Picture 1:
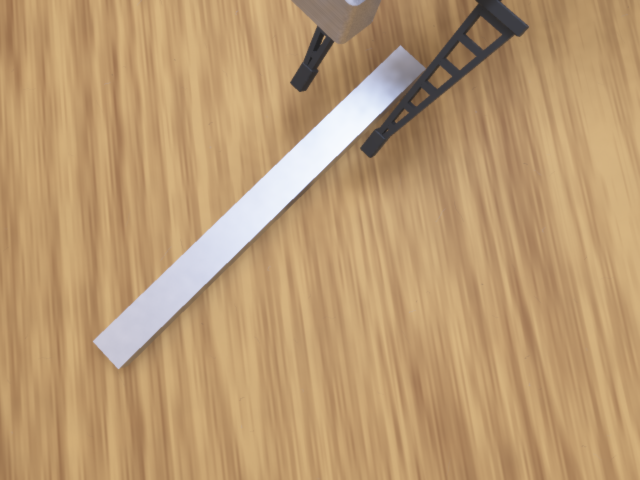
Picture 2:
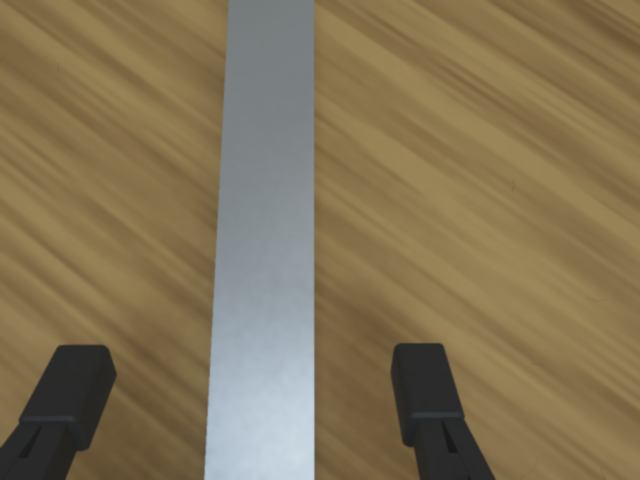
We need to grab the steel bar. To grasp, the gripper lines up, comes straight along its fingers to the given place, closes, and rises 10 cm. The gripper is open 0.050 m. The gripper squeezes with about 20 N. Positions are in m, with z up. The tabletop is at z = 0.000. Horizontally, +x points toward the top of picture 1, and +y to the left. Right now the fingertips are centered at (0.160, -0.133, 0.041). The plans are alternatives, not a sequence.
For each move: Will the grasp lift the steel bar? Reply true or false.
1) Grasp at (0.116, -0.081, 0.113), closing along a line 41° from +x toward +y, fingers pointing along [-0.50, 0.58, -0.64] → false
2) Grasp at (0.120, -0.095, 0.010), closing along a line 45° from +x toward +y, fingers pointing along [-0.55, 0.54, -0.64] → true
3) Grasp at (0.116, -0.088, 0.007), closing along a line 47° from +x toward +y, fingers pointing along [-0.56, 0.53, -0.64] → true
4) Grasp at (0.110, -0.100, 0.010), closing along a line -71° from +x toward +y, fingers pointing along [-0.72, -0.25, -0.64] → false
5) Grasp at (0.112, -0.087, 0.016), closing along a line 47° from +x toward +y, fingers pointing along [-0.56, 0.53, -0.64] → false
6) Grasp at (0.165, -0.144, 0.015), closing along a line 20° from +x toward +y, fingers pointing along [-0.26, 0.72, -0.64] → false
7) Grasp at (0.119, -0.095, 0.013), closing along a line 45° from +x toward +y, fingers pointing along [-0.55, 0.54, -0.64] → true
